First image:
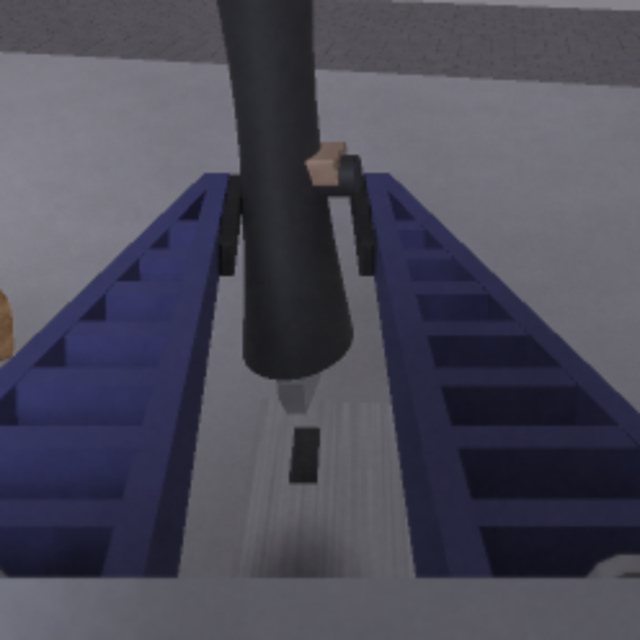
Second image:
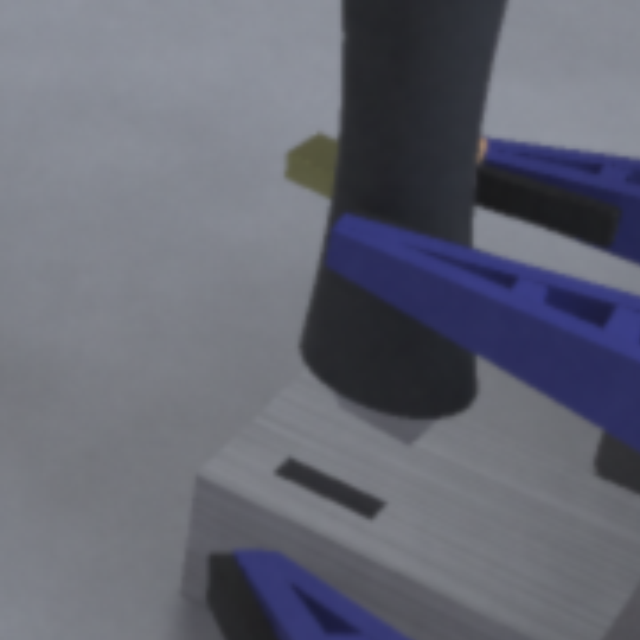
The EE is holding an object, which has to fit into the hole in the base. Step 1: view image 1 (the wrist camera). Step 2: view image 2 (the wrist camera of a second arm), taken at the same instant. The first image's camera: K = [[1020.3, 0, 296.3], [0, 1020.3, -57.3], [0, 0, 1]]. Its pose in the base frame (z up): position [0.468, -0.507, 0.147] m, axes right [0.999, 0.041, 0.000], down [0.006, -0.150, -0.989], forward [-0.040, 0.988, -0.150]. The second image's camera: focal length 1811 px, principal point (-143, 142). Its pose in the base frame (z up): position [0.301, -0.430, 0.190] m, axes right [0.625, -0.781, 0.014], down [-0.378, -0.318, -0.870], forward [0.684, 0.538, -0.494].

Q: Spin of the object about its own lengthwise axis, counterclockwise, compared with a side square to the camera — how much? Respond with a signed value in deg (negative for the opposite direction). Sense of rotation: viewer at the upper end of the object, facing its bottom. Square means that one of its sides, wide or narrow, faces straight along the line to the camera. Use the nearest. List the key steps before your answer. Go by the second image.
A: Across its bottom, its midline runs from (347, 402) to (416, 440)
Square to the camera, that would run from (339, 415) to (424, 426)
So it's rolled about 33° clockwise
Final answer: -33

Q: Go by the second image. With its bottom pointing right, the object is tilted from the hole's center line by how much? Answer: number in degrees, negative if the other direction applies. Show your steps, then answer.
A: Bottom at (381, 420)
50 mm back along its center line: (418, 26)
If it were straight, that would be at (461, 14)
The difference has a component of 40.4 px left
At about 10.75 px/mm, that's 40.4 / 10.75 = 3.8 mm
Its upper end leans asin(3.8 / 50) = 4° that way, so its bottom points right
Final answer: +4

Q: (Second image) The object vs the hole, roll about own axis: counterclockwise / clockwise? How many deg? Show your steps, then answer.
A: Across its bottom, its midline runs from (347, 402) to (416, 440)
Matched to the hole, that would run from (343, 405) to (420, 436)
So it's rolled about 10° clockwise
Final answer: Clockwise, 10°

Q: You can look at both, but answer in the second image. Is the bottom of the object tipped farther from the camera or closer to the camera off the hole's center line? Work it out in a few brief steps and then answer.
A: Bottom at (381, 420)
50 mm back along its center line: (418, 26)
If it were straight, that would be at (461, 14)
The difference has a component of 15.7 px closer to the camera
At about 4.24 px/mm, that's 15.7 / 4.24 = 3.7 mm
Its upper end leans asin(3.7 / 50) = 4° that way, so its bottom points farther from the camera
Final answer: Farther

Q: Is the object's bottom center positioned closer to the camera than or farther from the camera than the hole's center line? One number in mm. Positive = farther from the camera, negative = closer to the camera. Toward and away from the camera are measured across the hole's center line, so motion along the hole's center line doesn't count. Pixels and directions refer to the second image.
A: -1.4

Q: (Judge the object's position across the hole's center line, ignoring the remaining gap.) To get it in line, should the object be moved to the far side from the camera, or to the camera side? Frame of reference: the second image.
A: To the far side from the camera, 1.4 mm.

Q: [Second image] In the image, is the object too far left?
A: No

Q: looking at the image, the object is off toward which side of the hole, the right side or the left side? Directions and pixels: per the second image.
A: the right side

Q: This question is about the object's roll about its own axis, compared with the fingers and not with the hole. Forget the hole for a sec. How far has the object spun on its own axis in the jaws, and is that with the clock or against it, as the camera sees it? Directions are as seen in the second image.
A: 13 degrees with the clock

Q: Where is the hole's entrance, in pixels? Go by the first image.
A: (305, 454)

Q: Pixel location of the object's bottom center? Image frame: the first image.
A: (304, 395)

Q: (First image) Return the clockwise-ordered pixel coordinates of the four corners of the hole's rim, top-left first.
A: (294, 426), (320, 427), (316, 484), (288, 483)

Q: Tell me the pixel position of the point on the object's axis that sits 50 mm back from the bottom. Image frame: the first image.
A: (269, 41)

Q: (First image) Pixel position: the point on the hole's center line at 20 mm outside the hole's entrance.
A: (305, 325)

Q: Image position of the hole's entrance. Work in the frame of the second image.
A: (329, 487)

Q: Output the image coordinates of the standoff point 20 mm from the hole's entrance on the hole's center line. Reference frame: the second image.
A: (355, 347)

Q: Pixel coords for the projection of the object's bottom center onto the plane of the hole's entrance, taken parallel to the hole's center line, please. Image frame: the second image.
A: (364, 504)

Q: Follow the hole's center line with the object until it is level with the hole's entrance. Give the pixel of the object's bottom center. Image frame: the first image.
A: (303, 474)
